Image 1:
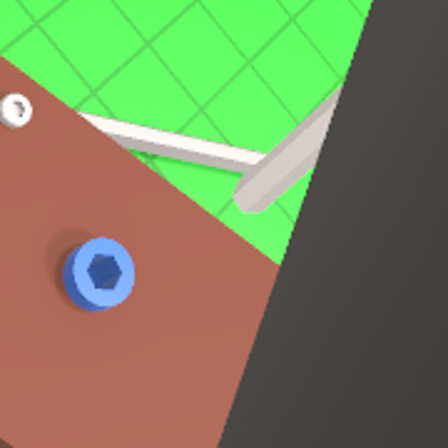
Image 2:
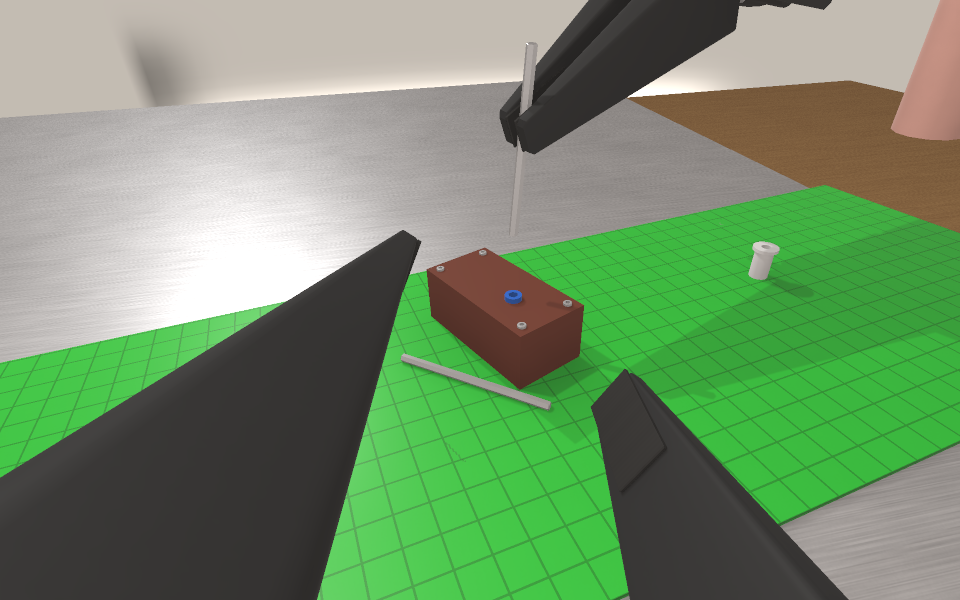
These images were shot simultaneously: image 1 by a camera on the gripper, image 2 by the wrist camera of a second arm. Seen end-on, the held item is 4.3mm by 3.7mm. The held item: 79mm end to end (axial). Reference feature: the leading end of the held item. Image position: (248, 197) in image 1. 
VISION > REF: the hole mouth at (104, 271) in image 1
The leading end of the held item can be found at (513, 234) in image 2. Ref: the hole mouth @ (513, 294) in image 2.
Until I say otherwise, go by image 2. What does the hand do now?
Swing the held item's rear end 5° left and 8° away from the camera, pivoting on its leading end. Turn it 4° clockwise, as seen from its rear end. Then push it straight in.
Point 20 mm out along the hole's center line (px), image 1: (190, 228)
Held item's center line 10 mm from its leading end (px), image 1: (290, 160)
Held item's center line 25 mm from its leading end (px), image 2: (518, 184)
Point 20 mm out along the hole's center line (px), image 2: (513, 257)
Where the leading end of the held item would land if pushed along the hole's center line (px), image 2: (513, 294)
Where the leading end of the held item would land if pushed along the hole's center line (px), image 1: (104, 270)

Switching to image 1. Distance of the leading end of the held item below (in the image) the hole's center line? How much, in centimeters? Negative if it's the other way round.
-0.02
